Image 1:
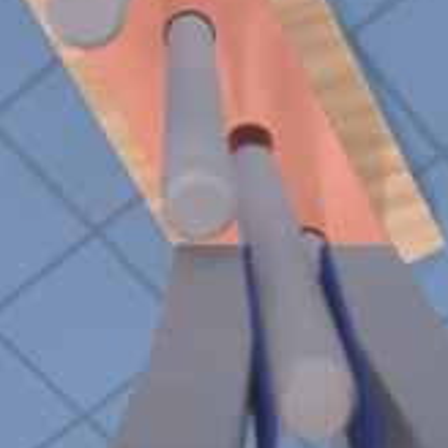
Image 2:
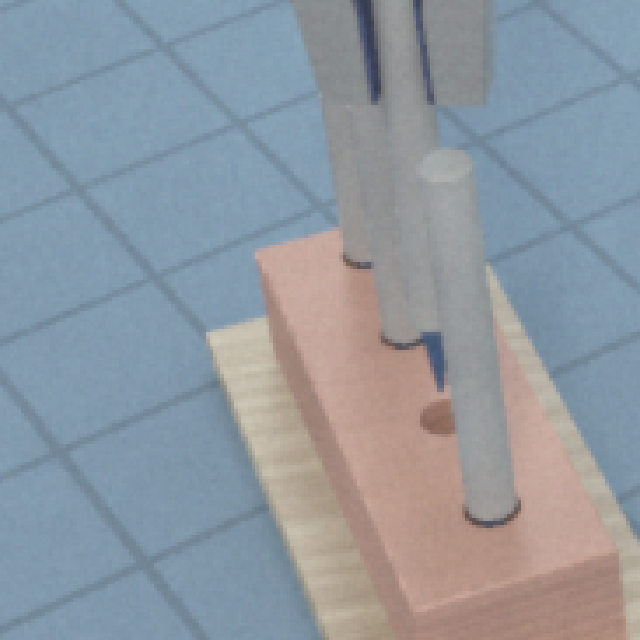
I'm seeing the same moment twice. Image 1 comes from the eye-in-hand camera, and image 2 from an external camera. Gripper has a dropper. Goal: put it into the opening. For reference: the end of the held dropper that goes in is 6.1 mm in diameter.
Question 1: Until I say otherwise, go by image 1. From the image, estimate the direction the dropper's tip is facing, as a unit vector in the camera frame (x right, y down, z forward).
[-0.02, -0.20, 0.98]
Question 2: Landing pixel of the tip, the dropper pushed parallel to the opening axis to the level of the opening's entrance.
(244, 135)
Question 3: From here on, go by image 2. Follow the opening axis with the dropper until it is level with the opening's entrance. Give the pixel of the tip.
(443, 407)
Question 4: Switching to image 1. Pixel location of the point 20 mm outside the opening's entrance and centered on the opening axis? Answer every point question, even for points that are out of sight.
(257, 186)
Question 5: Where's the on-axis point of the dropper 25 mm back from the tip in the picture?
(256, 183)
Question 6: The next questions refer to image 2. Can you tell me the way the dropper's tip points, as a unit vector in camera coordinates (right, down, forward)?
[0.05, 0.87, 0.50]
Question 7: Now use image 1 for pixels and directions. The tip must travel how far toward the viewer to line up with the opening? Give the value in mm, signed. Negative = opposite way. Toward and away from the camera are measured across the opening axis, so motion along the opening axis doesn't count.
-2.7
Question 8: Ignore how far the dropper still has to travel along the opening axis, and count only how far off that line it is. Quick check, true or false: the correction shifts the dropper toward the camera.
False
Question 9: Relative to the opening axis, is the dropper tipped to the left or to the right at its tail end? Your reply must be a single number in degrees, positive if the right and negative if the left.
+1.2
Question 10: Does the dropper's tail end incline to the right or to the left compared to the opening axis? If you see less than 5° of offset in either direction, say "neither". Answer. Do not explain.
neither
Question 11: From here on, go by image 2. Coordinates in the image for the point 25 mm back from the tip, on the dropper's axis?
(428, 279)
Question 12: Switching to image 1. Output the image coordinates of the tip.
(245, 143)
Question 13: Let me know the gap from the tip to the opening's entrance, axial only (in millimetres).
4.2
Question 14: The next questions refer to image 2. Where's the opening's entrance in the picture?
(447, 416)
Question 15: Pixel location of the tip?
(441, 390)
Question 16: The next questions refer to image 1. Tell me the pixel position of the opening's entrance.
(249, 146)
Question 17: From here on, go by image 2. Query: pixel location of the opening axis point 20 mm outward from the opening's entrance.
(435, 334)
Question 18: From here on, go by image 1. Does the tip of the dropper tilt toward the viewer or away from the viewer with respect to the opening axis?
Away
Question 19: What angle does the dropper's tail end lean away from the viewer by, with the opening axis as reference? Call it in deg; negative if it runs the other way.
-5.6
